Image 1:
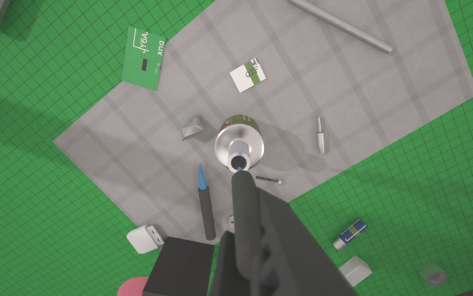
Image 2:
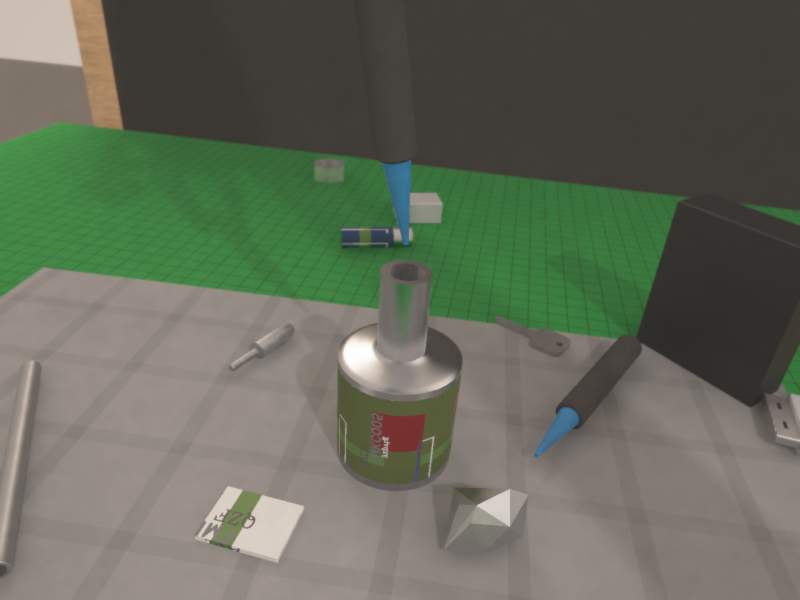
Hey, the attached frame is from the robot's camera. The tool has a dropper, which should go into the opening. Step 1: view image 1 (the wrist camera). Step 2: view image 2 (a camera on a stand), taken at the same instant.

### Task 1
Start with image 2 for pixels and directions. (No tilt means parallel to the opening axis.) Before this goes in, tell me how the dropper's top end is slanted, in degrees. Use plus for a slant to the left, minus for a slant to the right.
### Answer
+9°
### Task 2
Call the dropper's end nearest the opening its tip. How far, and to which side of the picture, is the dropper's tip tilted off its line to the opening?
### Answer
9° to the right
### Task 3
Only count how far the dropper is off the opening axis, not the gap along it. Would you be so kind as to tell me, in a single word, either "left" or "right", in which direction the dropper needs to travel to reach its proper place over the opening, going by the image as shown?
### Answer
right
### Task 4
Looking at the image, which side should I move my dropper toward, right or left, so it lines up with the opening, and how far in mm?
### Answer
Right, 1.0 mm
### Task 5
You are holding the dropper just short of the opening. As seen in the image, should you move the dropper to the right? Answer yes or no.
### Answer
Yes
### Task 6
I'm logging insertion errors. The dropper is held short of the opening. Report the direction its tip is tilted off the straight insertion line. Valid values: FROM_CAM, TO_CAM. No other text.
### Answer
FROM_CAM
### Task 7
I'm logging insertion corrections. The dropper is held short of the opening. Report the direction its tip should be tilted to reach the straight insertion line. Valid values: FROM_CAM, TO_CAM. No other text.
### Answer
TO_CAM
